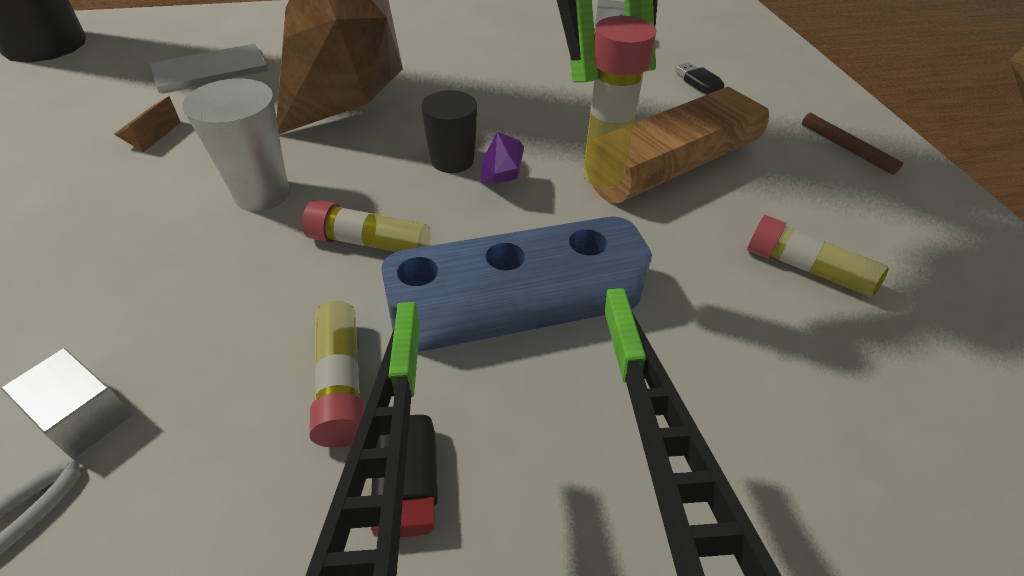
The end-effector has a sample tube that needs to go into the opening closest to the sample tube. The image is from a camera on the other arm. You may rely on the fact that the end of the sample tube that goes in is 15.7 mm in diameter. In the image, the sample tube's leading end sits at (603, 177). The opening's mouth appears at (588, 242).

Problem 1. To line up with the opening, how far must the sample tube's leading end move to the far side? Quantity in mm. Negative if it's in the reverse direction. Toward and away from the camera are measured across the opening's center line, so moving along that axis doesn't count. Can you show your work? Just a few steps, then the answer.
Tip at (603, 177), opening at (588, 242)
Gap along the axis ≈ 34.0 mm
Pushed straight in, it lands at (591, 242)
Its miss has a component of 0.6 px to the far side
Scale that way ≈ 1.57 px/mm
Offset = 0.6 / 1.57 = 0.4 mm
Final answer: -0.4

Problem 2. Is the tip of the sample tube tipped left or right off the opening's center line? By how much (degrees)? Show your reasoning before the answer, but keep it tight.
Tip at (603, 177)
50 mm back along its center line: (622, 51)
If it were straight, that would be at (625, 50)
The difference has a component of 2.3 px left
At about 3.13 px/mm, that's 2.3 / 3.13 = 0.7 mm
Its top leans asin(0.7 / 50) = 1° that way, so its tip points right
Final answer: Right, 1 deg

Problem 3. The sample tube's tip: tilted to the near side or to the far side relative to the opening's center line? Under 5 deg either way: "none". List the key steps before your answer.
If it were straight, the sample tube would be seen about 54° from end-on
It's seen about 54° from end-on
Its top leans 54 - 54 = 0°
Final answer: none

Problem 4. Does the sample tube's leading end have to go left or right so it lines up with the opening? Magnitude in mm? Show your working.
Tip at (603, 177), opening at (588, 242)
Gap along the axis ≈ 34.0 mm
Pushed straight in, it lands at (591, 242)
Its miss has a component of 3.7 px right
Scale that way ≈ 2.35 px/mm
Offset = 3.7 / 2.35 = 1.6 mm
Final answer: Left, 1.6 mm

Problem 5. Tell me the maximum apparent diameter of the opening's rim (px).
39 px

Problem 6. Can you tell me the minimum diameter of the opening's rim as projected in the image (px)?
26 px

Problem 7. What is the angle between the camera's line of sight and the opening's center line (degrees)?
48 deg

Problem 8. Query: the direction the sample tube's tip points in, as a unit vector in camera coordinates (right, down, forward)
[-0.01, 0.67, 0.74]
